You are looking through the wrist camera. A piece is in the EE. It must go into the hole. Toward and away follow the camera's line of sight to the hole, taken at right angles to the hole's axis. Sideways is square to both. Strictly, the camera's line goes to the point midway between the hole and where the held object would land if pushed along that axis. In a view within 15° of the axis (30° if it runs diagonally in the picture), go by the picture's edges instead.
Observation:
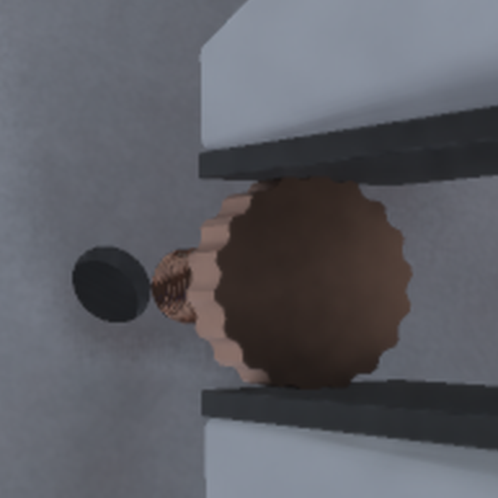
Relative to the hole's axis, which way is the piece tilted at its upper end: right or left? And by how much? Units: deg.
right, 15 deg

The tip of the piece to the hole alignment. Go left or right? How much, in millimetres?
left, 4.5 mm

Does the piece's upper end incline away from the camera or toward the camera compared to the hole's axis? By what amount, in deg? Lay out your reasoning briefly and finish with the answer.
Leading end at (184, 286)
20 mm back along its center line: (297, 283)
If it were straight, that would be at (299, 168)
The difference has a component of 70.9 px toward the camera
At about 11.7 px/mm, that's 70.9 / 11.7 = 6.1 mm
Its upper end leans asin(6.1 / 20) = 18° that way, so its leading end points away from the camera
Final answer: toward, 18 deg

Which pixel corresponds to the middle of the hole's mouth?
(111, 284)

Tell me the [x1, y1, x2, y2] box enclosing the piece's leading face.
[150, 249, 217, 322]

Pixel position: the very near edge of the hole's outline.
(87, 310)

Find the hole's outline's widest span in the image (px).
84 px

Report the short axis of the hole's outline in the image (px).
71 px

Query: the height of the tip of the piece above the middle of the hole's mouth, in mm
7.7 mm

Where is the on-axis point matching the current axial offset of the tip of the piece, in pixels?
(145, 245)

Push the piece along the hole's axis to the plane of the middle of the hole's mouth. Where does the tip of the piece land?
(148, 322)
